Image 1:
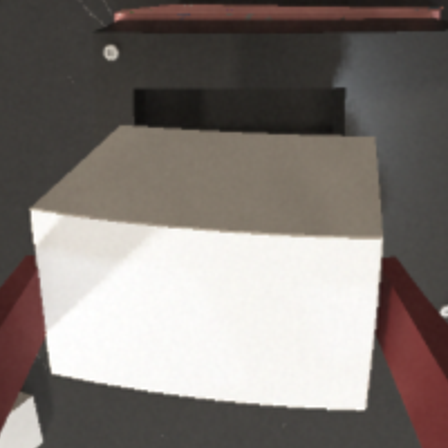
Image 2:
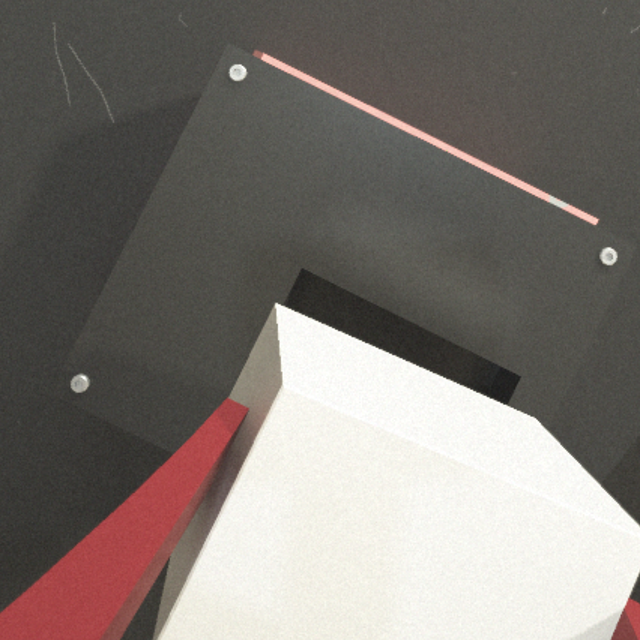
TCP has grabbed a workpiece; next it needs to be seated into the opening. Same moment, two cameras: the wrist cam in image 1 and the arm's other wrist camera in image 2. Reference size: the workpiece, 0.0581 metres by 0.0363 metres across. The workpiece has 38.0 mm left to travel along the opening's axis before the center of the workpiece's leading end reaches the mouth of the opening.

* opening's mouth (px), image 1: (239,154)
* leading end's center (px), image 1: (244,204)
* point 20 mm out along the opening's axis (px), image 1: (240,174)
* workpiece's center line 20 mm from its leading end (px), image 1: (229,244)
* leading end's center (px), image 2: (368,448)
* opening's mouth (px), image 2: (376,392)
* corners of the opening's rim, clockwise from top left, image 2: (301,268), (521,376), (452,518), (231,409)
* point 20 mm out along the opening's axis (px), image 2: (372,423)
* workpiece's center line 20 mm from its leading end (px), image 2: (385,495)
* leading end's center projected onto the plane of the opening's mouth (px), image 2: (377,384)
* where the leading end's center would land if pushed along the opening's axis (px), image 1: (242,159)
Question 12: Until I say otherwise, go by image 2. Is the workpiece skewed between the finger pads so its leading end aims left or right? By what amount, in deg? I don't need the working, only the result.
10.8 degrees left
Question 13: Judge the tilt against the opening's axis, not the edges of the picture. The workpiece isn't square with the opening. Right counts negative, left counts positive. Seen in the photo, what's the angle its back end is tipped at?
-11.0°
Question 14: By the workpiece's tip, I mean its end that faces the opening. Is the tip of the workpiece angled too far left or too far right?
Too far left
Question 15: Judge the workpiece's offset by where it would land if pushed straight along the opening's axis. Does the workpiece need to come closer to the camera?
No.
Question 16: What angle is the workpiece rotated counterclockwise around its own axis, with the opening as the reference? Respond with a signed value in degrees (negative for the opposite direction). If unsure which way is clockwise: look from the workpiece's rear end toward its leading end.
0.0
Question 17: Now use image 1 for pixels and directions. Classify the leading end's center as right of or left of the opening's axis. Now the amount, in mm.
0.6 mm right
